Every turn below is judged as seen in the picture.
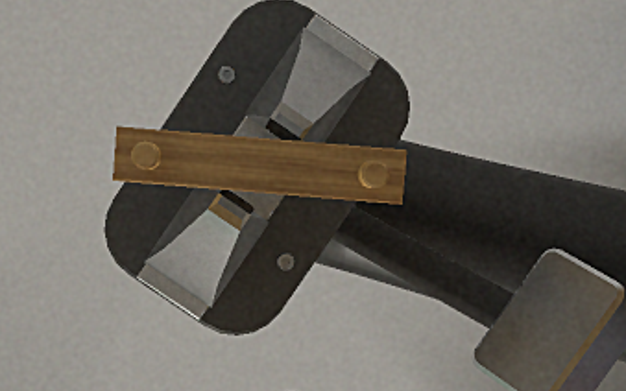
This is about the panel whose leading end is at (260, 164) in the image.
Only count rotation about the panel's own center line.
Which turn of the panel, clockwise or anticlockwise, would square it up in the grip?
clockwise
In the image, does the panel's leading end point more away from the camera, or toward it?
toward
